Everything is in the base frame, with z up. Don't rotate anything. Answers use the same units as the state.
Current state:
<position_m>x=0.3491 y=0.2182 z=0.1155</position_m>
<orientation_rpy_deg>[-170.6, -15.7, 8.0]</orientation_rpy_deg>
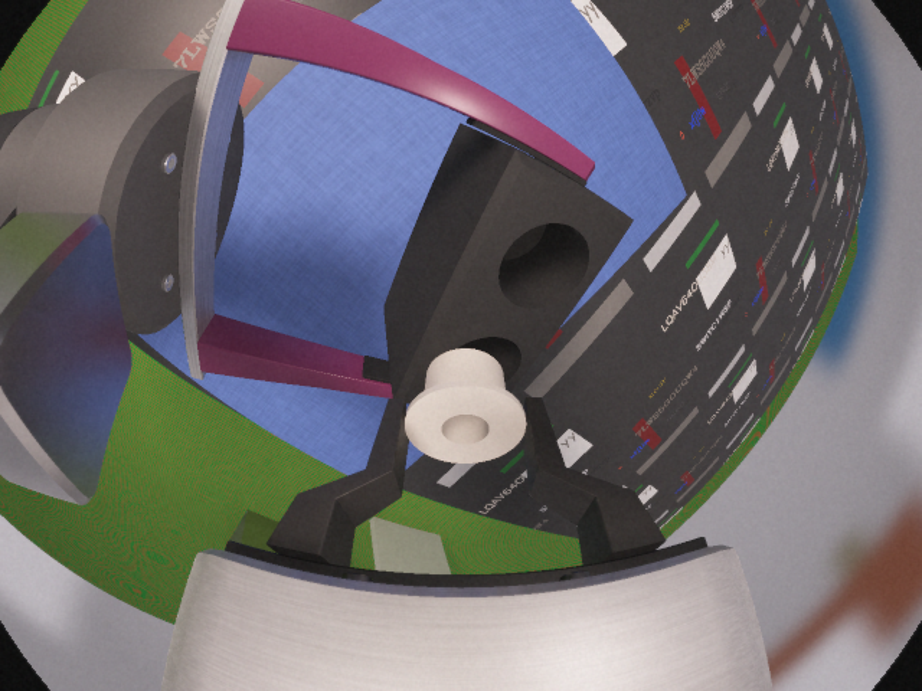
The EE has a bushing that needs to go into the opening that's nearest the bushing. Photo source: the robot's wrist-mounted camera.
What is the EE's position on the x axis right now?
0.3491
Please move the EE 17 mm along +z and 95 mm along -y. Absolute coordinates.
x=0.3491 y=0.1232 z=0.1325
